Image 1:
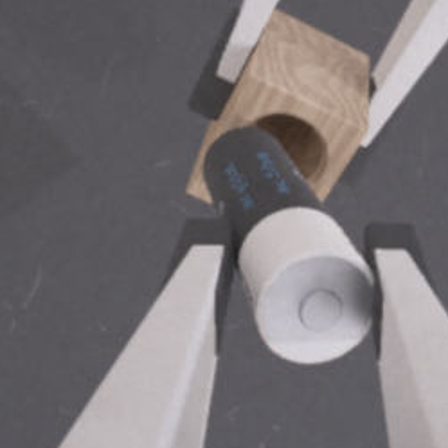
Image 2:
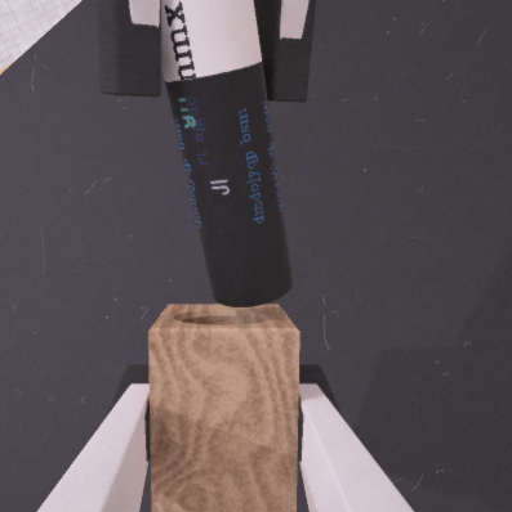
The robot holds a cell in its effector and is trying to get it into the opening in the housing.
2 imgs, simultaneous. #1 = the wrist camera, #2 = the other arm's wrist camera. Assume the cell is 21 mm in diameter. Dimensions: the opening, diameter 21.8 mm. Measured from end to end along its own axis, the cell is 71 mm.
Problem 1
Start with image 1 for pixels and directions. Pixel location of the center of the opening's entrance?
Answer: (280, 153)
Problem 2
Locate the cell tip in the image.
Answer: (244, 166)
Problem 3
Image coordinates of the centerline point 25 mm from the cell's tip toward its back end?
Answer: (264, 204)
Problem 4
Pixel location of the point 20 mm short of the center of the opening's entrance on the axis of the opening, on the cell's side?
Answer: (272, 198)
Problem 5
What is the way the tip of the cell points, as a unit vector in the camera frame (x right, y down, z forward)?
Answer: [-0.22, -0.28, 0.93]
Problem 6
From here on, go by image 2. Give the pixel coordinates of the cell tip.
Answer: (252, 288)
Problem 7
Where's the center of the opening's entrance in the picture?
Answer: (223, 316)
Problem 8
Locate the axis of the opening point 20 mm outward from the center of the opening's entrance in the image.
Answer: (223, 236)
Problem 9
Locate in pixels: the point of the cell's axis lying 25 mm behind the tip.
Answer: (235, 194)
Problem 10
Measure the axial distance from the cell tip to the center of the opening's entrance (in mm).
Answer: 6.7
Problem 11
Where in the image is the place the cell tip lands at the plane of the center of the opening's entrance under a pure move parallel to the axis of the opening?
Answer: (252, 314)
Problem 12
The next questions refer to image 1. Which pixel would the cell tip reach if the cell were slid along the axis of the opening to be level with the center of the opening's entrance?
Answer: (247, 152)
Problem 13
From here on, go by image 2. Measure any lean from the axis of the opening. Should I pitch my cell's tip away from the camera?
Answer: No.
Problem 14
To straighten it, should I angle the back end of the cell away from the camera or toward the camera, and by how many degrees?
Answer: Away from the camera, 20 degrees
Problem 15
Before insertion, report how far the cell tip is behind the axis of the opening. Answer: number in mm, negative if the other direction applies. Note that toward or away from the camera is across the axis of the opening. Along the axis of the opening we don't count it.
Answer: 4.2
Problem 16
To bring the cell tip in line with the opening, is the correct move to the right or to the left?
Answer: Left
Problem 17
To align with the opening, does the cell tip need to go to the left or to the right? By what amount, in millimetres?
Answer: 7.4 mm left
